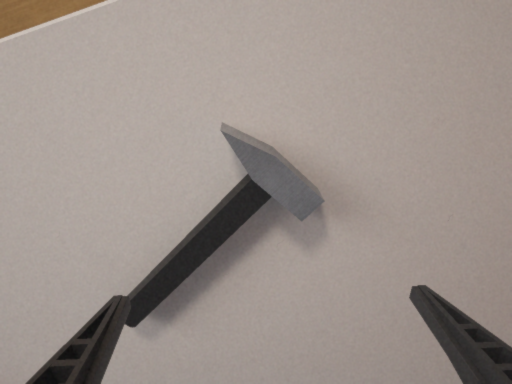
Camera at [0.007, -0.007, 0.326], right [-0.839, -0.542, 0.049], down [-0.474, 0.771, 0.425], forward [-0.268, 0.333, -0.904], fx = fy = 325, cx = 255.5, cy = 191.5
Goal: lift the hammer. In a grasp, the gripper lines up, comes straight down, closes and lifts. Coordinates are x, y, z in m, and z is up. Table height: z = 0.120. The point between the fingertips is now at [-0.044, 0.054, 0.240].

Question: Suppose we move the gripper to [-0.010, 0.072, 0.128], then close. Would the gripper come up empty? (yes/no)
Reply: yes

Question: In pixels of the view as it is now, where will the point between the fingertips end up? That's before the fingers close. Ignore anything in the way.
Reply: [196, 169]

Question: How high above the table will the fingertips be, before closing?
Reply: 0.008 m
